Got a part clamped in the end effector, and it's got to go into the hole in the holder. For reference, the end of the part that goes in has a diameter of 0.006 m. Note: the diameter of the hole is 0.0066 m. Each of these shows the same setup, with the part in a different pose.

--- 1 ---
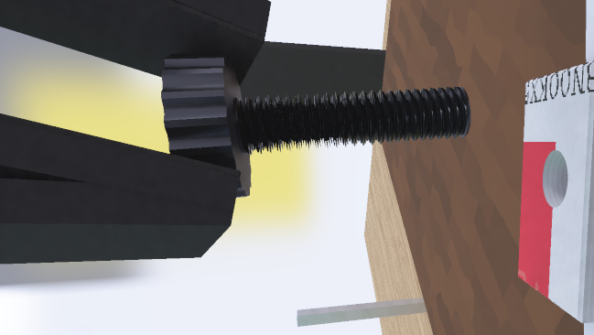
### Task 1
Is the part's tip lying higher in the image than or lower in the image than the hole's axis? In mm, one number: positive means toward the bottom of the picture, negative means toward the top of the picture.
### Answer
-7.4
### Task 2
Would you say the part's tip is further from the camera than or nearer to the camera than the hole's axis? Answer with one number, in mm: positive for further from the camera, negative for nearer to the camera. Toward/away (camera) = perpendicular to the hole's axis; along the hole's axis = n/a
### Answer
+4.6

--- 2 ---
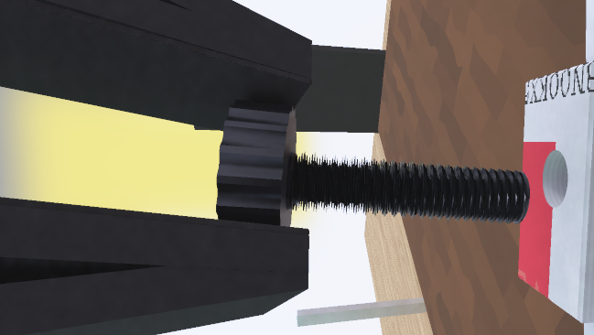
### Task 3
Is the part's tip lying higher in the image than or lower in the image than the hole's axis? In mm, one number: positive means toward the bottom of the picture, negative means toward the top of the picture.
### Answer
+2.1
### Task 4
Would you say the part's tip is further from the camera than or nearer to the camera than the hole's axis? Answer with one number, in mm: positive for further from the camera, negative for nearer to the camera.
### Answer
-1.0

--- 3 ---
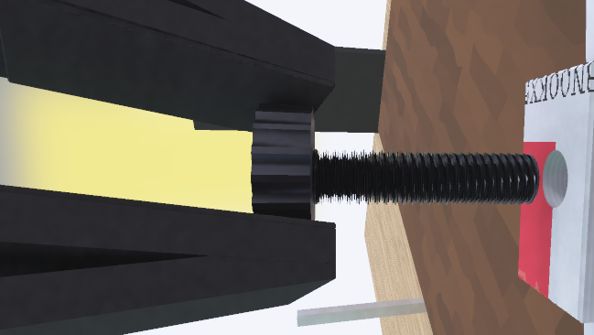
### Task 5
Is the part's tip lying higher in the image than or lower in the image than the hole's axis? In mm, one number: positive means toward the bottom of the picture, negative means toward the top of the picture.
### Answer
0.0
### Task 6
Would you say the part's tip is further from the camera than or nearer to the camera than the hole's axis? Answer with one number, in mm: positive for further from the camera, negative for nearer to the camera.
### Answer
+1.6

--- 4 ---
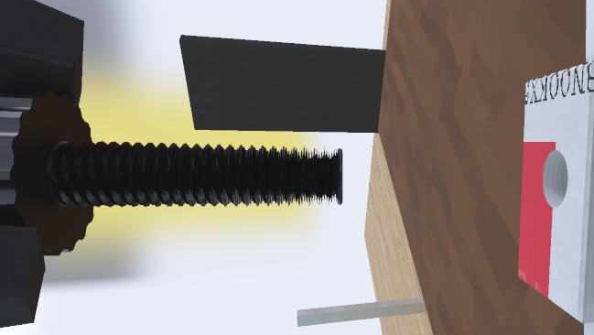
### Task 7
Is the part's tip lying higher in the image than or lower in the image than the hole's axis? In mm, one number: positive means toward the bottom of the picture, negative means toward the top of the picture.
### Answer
0.0
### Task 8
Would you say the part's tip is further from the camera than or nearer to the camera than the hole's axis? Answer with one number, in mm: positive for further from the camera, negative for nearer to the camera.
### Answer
0.0

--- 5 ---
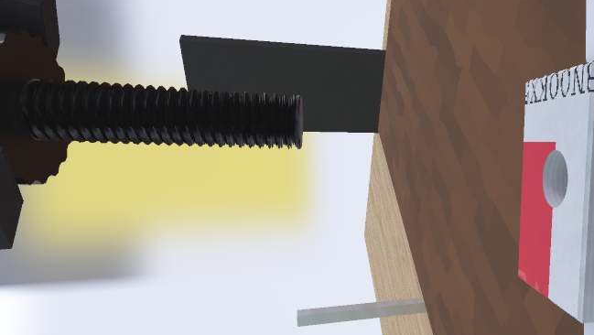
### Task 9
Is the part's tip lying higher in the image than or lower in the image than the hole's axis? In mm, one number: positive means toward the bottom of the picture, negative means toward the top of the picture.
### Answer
-5.5
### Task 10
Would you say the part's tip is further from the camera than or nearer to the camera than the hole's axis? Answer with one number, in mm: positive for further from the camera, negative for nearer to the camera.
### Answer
+4.9

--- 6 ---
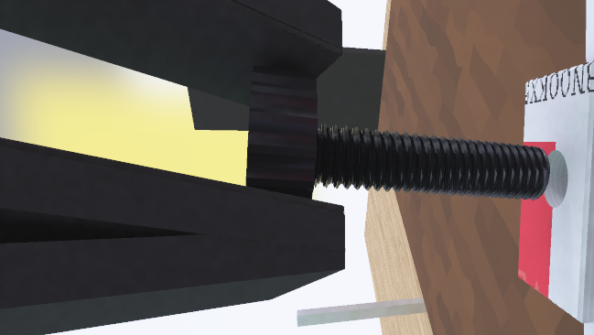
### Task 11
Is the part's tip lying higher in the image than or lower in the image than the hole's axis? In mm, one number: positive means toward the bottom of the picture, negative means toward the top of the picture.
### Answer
-0.6
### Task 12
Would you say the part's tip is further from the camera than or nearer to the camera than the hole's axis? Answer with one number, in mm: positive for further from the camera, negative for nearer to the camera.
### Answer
-1.3

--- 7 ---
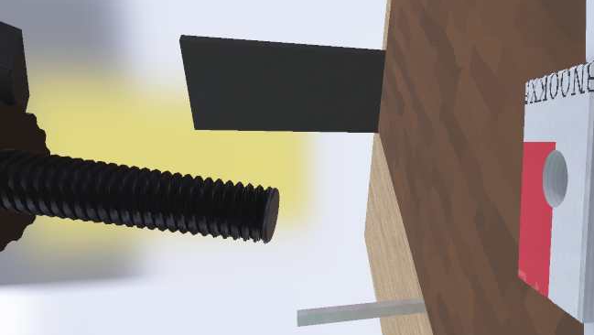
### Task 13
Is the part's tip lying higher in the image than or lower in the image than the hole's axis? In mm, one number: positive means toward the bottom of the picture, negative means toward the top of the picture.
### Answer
+4.0
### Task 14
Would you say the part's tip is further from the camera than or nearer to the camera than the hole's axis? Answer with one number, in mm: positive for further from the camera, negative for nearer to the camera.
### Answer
+2.3

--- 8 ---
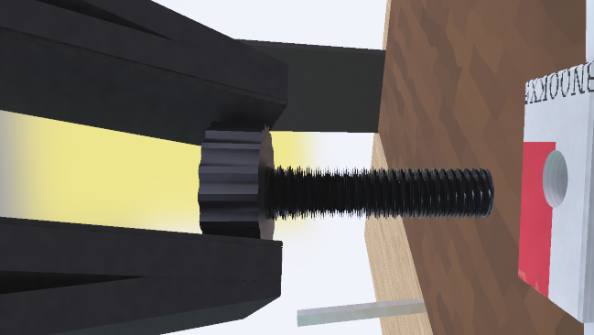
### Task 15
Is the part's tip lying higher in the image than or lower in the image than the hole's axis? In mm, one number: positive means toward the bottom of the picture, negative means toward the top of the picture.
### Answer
+1.7
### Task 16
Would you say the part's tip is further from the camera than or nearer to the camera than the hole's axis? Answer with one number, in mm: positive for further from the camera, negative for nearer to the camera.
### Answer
+3.6
